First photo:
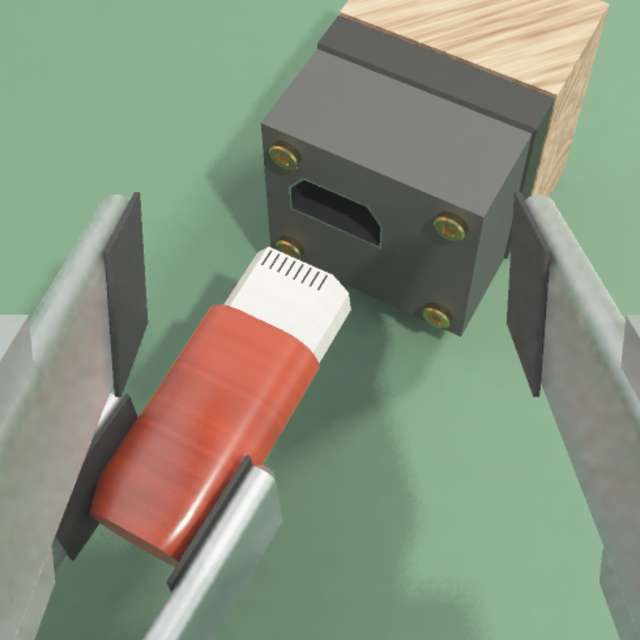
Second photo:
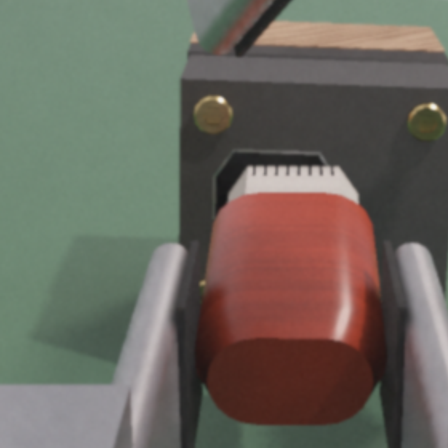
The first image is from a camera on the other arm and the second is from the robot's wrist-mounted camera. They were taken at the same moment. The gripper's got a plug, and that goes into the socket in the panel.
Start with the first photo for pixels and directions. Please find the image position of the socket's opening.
x=335, y=210
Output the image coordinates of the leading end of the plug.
x=303, y=274
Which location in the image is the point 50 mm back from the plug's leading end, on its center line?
x=156, y=511
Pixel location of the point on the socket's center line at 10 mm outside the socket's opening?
x=310, y=247
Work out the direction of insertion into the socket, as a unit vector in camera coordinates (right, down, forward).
[0.48, -0.72, 0.50]
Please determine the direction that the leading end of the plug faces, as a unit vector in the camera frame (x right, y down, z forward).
[0.48, -0.77, 0.41]
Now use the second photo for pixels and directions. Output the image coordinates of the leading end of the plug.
x=293, y=199
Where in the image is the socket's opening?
x=275, y=186
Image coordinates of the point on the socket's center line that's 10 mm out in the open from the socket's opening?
x=274, y=203
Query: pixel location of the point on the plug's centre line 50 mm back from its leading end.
x=290, y=358
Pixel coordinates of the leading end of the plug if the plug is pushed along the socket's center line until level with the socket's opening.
x=293, y=169
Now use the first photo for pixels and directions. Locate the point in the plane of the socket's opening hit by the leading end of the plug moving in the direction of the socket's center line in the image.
x=348, y=207
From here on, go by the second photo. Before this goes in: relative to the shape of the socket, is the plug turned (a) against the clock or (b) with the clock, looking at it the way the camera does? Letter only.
a
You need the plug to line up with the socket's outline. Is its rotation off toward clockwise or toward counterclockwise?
It's off toward counterclockwise.
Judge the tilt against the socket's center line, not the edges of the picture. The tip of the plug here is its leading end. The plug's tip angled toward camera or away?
toward
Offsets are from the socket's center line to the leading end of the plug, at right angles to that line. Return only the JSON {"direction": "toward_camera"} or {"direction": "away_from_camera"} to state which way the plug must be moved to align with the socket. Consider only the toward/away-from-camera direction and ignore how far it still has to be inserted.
{"direction": "away_from_camera"}
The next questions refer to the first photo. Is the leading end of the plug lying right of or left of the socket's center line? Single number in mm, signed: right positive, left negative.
1.8
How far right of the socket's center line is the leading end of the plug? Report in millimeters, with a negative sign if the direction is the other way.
1.8
